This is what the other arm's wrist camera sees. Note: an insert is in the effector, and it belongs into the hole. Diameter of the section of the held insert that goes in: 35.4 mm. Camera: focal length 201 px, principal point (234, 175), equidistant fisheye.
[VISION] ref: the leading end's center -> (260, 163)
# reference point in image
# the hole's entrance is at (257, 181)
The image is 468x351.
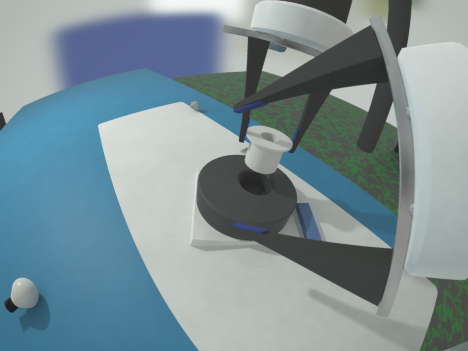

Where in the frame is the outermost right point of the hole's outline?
(273, 187)

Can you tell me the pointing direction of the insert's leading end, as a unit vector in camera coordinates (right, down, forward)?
[-0.20, 0.76, 0.61]

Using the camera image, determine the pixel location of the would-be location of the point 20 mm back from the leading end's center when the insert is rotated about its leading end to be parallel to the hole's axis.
(265, 147)

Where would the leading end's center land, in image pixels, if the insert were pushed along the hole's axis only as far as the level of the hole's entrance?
(256, 176)

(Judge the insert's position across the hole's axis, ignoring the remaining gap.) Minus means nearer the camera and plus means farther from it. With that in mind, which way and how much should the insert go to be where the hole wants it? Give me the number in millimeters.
-8.3 mm

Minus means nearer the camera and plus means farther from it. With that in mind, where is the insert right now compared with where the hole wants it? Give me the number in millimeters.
+8.3 mm
